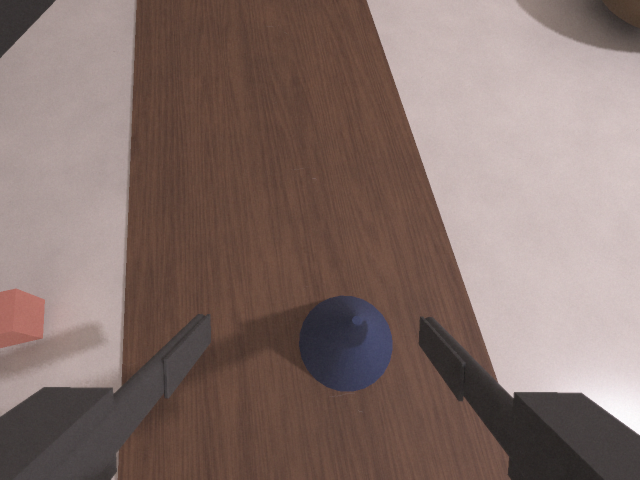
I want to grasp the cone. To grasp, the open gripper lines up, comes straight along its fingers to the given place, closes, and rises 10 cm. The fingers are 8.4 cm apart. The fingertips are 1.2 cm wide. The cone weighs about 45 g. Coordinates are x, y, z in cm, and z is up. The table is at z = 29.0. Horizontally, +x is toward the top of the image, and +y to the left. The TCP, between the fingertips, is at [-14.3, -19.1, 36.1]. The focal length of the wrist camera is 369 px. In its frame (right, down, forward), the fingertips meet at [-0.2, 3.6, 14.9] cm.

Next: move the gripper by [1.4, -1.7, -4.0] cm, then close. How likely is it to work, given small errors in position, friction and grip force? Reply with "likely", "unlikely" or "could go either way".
could go either way

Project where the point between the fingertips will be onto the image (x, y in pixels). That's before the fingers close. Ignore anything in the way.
[348, 315]

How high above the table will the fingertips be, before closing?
3.2 cm
